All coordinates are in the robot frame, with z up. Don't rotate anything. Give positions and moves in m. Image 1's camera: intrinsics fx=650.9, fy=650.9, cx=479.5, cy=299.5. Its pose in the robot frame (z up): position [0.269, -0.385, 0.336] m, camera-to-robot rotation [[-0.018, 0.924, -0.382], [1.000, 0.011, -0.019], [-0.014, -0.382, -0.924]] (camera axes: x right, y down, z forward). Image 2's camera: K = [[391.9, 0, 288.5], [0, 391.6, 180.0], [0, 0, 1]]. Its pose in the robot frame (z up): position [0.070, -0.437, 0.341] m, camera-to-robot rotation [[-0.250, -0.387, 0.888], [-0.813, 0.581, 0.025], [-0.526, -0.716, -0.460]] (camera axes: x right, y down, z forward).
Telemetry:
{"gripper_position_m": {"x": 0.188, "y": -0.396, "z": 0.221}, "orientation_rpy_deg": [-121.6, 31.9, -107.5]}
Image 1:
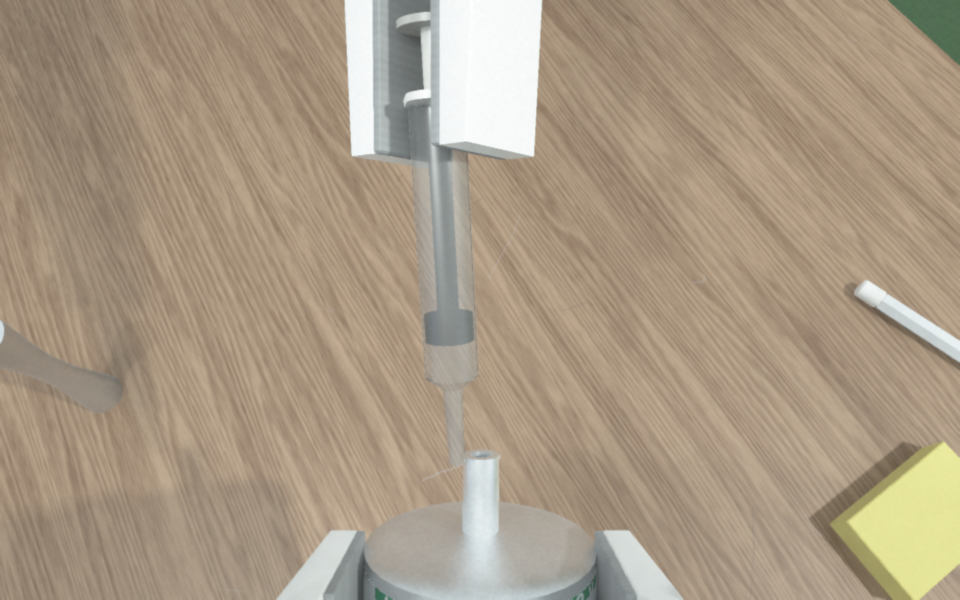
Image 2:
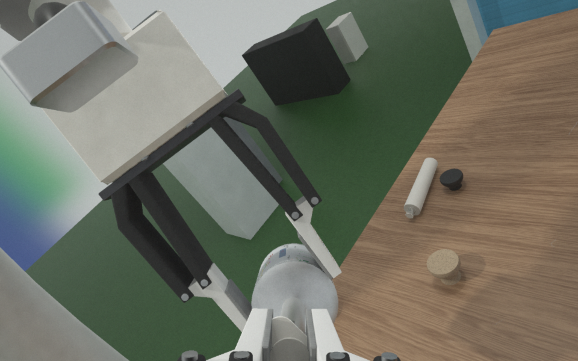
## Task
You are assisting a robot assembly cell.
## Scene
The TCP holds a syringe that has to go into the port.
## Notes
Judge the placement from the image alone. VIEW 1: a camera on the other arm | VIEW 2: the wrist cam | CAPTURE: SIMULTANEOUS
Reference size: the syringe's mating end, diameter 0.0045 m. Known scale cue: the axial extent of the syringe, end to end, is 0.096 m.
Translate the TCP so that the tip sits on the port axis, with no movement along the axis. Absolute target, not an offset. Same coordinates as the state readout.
{"x": 0.184, "y": -0.391, "z": 0.213}
